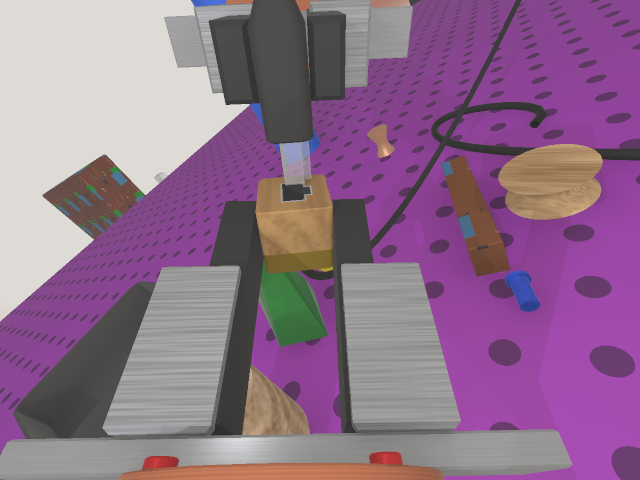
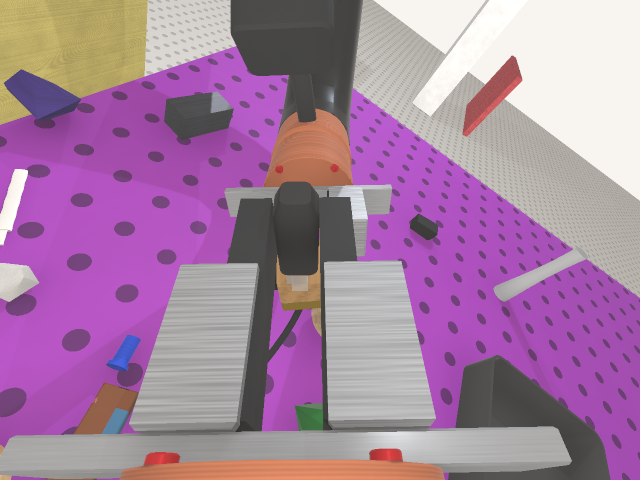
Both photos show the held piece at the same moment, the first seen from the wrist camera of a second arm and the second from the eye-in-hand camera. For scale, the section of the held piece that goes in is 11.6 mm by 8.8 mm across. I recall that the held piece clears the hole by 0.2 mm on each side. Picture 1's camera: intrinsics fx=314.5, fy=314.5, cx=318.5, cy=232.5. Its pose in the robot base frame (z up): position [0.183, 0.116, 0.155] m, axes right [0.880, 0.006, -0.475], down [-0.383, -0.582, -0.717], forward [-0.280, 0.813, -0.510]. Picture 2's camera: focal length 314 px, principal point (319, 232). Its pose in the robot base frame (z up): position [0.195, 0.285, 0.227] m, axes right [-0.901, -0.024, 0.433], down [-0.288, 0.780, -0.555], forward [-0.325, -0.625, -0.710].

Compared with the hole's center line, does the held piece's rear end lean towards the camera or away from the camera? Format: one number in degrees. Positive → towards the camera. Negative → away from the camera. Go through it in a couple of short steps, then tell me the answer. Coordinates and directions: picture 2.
Tip at (300, 279)
50 mm back along its center line: (295, 194)
If it were straight, that would be at (291, 195)
The difference has a component of 1.3 px away from the camera
At about 2.29 px/mm, that's 1.3 / 2.29 = 0.6 mm
Its rear end leans asin(0.6 / 50) = 1° that way, so its tip points towards the camera
Answer: -1
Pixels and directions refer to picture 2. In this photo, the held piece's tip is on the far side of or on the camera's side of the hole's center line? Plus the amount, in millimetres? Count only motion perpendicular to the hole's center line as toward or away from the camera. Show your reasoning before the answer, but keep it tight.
Picture 2: tip at (300, 279), hole at (302, 261)
Picture 1: tip at (295, 177), hole at (292, 191)
Let g be the gap along the axis, d the offset away from picture 2's camera, and s the offset to the right in picture 2
s ≈ -1.6 mm
In picture 2 it looks -7.5 mm out along the axis: 0.56 g + 0.83 d + 0.01 s = -7.5
In picture 1 it looks 4.9 mm out along the axis: 0.88 g - 0.47 d - 0.01 s = 4.9
Solving: g = 0.5 mm, d = -9.4 mm
Answer: camera's side, 9.4 mm
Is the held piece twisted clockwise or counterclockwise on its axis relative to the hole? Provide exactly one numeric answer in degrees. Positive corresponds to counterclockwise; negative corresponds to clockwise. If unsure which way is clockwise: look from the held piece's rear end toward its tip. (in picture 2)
-4
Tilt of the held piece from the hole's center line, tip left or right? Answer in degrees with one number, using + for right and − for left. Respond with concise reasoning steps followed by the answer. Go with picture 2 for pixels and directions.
Tip at (300, 279)
50 mm back along its center line: (295, 194)
If it were straight, that would be at (291, 195)
The difference has a component of 4.6 px right
At about 3.27 px/mm, that's 4.6 / 3.27 = 1.4 mm
Its rear end leans asin(1.4 / 50) = 2° that way, so its tip points left
Answer: -2
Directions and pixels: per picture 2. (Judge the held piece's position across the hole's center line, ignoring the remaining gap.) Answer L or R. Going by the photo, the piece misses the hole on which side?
L
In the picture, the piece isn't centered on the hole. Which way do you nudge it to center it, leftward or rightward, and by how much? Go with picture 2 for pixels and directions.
Rightward, 1.6 mm
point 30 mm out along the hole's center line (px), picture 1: (283, 92)
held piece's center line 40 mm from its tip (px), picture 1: (279, 44)
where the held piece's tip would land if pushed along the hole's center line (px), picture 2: (300, 279)
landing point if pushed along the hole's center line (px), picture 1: (295, 178)
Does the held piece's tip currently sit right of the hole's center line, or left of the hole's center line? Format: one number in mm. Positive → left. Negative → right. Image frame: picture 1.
-1.3
